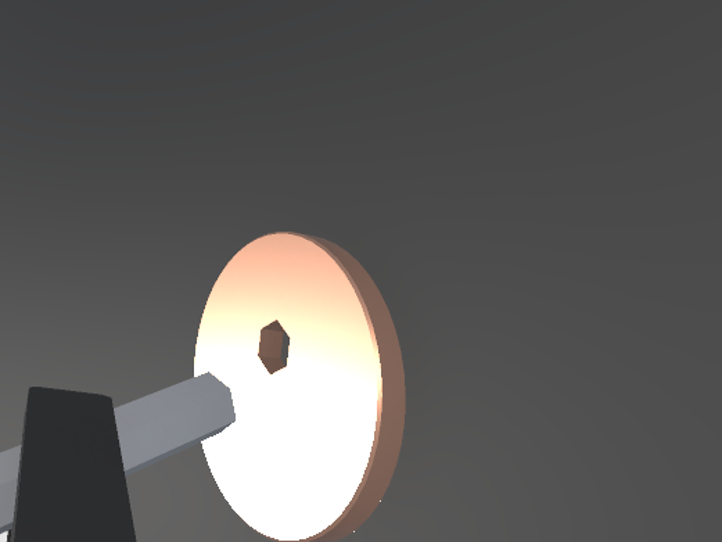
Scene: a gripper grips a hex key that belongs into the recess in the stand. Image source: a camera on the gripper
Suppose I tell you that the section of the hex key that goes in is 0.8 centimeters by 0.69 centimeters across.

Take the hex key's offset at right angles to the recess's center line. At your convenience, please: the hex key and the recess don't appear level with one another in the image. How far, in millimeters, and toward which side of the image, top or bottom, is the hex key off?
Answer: Toward the bottom, 8.1 mm
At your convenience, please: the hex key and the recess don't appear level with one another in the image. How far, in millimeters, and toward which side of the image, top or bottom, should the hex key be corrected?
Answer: Toward the top, 8.1 mm
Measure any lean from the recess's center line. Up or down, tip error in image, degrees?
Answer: Up 19°
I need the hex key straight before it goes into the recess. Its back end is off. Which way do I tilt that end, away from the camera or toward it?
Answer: Away from the camera.
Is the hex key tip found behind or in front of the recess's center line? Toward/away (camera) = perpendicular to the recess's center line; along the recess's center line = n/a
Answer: In front
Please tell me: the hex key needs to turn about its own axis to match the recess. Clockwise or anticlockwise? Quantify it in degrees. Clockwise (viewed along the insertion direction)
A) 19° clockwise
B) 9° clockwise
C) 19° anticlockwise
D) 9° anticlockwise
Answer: B
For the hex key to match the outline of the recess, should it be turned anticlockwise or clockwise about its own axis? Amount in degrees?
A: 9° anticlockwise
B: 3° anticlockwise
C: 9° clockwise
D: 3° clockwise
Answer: C
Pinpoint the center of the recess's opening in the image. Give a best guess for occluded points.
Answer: (273, 347)
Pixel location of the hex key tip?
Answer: (217, 400)
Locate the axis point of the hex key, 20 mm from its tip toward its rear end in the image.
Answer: (104, 448)
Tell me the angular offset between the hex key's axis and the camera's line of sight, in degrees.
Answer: 48°
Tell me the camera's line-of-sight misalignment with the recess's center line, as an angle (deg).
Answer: 52°
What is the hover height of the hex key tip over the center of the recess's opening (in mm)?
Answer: 15.1 mm
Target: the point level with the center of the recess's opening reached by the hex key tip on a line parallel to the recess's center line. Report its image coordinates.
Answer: (305, 409)
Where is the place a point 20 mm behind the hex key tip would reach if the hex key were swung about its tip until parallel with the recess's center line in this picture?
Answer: (85, 388)
